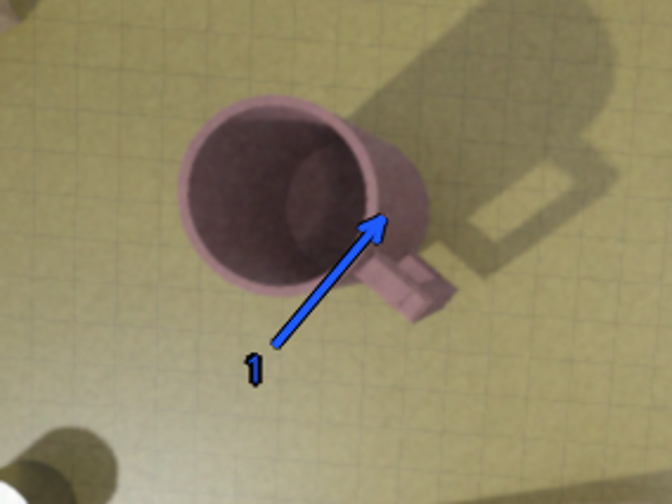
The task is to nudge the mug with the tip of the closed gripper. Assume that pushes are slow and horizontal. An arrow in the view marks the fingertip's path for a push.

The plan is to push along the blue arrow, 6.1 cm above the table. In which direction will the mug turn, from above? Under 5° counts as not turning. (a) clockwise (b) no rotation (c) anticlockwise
c
